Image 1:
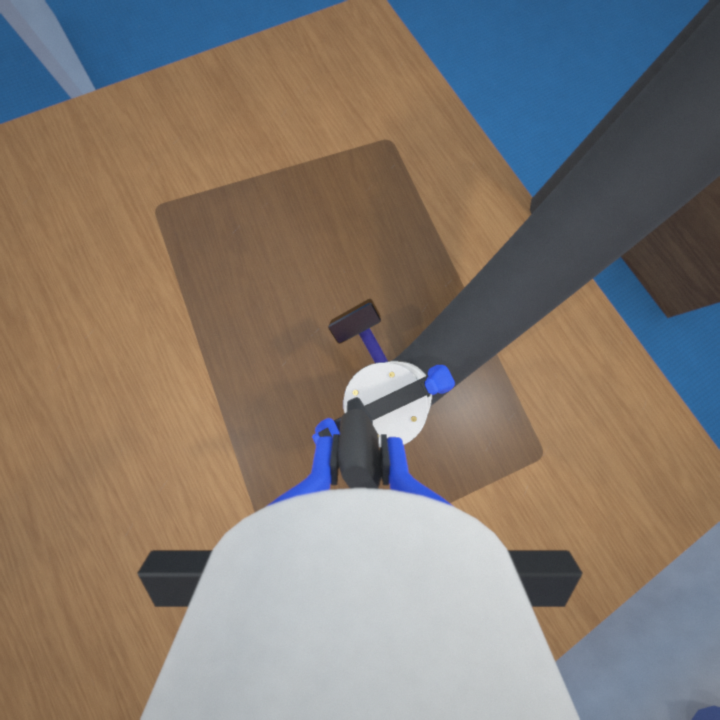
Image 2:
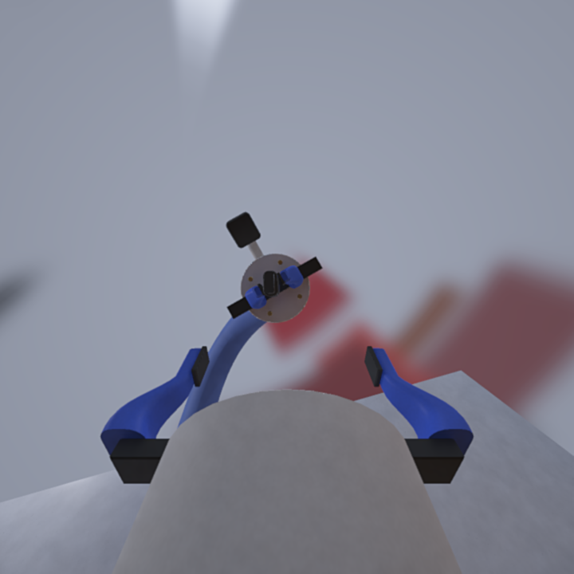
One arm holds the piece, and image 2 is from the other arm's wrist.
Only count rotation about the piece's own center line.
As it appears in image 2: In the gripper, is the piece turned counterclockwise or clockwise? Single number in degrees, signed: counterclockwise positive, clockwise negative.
-27
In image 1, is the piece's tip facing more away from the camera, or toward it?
Away
